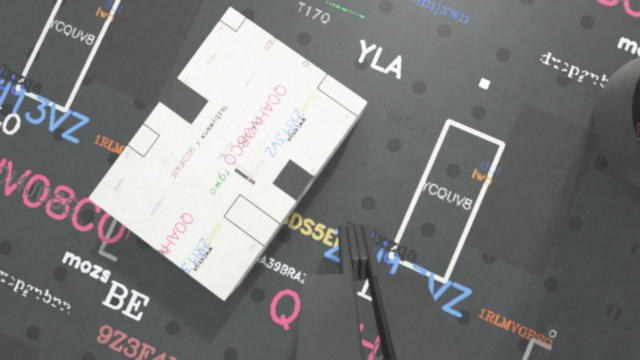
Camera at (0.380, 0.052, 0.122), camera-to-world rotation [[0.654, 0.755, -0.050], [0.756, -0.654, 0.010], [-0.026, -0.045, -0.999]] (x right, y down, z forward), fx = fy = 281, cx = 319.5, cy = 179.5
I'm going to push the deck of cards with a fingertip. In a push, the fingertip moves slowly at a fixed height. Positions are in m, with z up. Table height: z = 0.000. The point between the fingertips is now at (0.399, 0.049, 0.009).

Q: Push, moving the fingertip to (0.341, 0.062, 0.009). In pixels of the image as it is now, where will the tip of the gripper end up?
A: (283, 103)

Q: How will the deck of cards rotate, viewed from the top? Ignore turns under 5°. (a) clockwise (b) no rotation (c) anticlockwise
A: c
